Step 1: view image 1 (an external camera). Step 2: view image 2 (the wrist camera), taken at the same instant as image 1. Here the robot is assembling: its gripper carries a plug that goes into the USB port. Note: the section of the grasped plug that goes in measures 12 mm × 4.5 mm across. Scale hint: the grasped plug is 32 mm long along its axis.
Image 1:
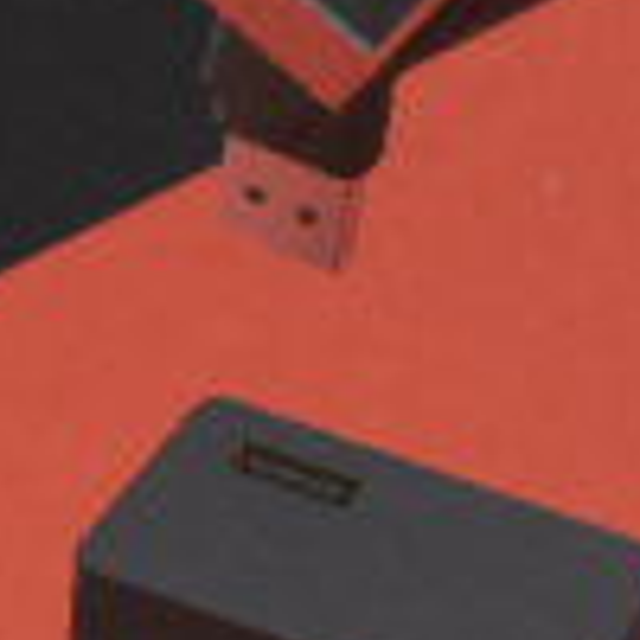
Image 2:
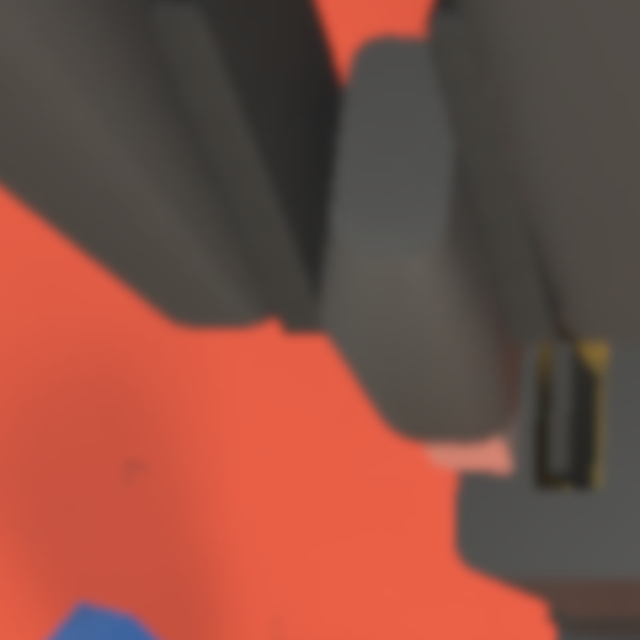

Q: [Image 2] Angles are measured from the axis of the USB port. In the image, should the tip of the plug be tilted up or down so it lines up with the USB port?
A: up
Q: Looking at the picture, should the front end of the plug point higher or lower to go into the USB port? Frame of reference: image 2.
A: higher
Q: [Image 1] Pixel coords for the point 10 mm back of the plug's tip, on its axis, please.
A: [297, 154]
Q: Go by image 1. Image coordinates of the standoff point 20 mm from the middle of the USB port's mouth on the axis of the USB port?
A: [313, 298]
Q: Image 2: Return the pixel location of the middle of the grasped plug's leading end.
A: [483, 369]
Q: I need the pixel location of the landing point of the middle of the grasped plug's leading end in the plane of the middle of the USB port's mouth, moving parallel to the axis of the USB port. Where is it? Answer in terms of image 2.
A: [568, 447]
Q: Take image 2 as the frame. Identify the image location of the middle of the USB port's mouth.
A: [570, 404]
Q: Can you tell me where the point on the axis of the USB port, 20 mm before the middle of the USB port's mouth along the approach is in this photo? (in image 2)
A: [506, 337]
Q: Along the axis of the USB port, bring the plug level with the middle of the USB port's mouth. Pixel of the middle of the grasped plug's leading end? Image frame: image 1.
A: [262, 463]
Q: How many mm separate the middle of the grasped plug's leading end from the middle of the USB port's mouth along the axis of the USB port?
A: 25.1 mm
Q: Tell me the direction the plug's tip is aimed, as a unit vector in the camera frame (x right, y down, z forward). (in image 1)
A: [-0.15, 0.64, 0.76]
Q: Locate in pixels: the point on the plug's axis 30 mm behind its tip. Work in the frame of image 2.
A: [405, 164]
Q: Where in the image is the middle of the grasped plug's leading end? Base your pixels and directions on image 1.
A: [287, 239]
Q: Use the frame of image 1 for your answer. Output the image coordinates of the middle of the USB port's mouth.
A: [293, 474]
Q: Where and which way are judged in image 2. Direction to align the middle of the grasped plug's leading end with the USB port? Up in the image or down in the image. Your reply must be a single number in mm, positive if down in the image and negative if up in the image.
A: -3.2
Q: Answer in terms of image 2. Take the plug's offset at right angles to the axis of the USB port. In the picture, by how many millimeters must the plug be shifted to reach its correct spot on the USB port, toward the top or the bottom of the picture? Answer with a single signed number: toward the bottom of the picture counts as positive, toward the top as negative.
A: -3.2 mm
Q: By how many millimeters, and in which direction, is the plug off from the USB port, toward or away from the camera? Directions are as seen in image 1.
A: 1.1 mm away from the camera
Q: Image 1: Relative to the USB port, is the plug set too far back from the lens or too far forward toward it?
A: Too far back from the lens, 1.1 mm.
